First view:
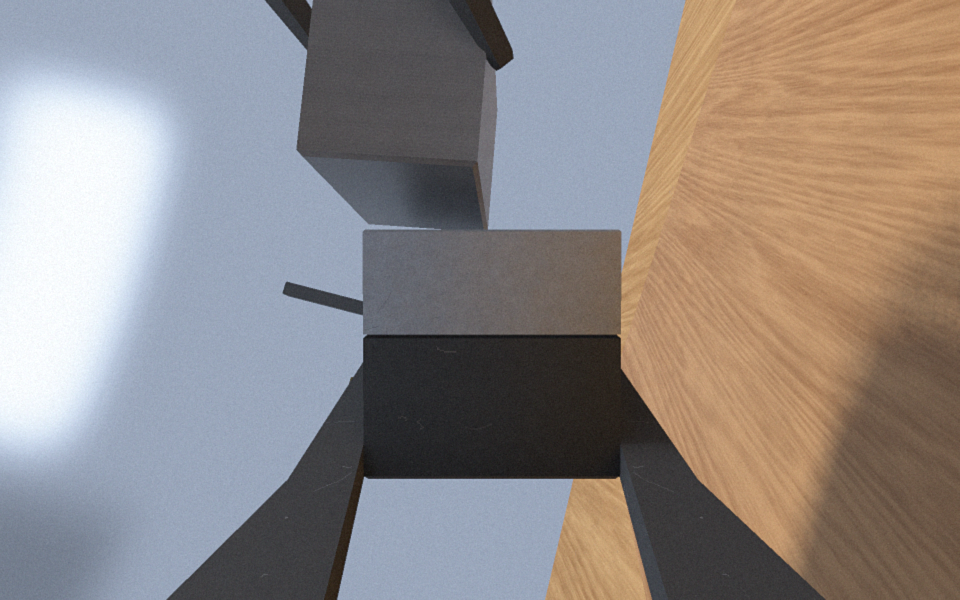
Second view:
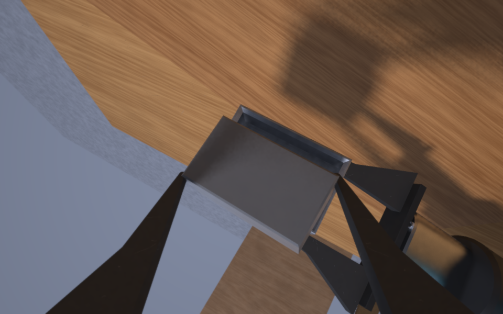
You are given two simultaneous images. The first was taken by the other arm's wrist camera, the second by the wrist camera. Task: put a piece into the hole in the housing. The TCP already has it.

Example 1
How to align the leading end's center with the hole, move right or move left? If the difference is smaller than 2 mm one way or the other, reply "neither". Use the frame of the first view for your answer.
right
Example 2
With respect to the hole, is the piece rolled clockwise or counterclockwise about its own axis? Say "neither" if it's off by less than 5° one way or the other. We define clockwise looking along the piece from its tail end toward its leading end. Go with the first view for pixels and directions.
neither
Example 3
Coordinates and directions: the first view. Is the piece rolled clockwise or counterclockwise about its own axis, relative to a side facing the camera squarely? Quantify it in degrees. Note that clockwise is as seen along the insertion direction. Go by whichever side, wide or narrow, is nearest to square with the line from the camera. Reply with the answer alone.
clockwise, 10°
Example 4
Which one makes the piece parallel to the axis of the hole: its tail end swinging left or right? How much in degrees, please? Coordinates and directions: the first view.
left, 5°
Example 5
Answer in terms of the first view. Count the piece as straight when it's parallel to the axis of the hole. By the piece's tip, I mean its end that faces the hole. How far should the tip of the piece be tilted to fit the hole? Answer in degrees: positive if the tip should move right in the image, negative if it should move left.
+5°
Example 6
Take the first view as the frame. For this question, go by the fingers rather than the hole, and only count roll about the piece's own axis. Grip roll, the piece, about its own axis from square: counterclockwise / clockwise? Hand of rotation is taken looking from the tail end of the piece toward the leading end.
clockwise
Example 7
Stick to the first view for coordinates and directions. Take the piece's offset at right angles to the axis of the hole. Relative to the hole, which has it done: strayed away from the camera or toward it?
toward
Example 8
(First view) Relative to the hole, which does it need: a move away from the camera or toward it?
away
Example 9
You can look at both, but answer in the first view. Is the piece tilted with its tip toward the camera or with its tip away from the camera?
It's tilted 7° with its tip toward the camera.
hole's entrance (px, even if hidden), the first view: (489, 242)
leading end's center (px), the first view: (410, 201)
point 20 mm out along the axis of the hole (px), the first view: (489, 153)
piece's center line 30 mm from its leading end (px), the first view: (421, 72)
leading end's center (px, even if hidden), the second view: (265, 195)
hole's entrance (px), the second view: (276, 165)
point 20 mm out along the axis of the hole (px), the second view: (276, 158)
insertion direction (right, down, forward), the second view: [0.05, 0.22, 0.97]
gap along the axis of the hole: 8.9 mm
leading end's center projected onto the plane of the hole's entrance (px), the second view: (265, 196)
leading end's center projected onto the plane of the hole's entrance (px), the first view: (410, 241)
